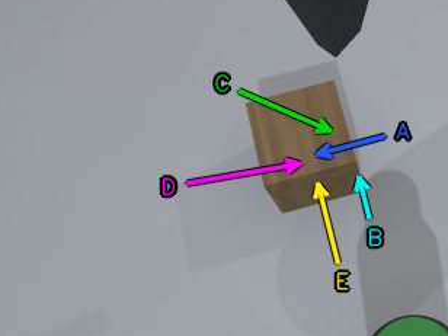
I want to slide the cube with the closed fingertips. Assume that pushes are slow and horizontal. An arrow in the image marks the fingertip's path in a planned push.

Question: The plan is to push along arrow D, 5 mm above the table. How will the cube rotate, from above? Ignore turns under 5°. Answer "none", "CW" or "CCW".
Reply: none
